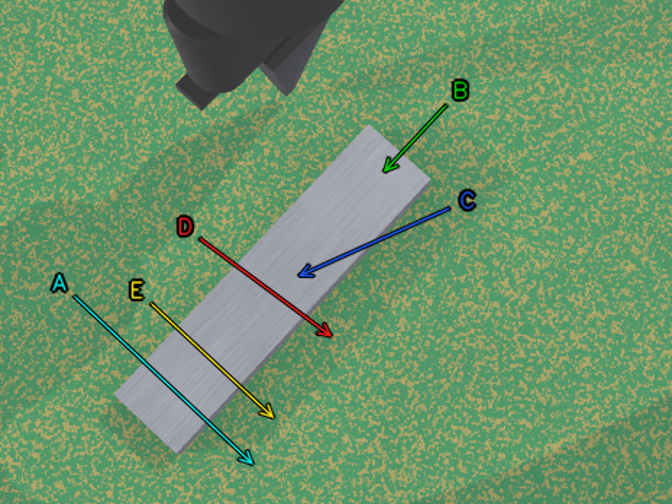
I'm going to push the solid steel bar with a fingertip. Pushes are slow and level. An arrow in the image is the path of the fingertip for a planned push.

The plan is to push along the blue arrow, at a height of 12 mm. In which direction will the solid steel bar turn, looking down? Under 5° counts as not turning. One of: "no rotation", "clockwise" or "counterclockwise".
counterclockwise
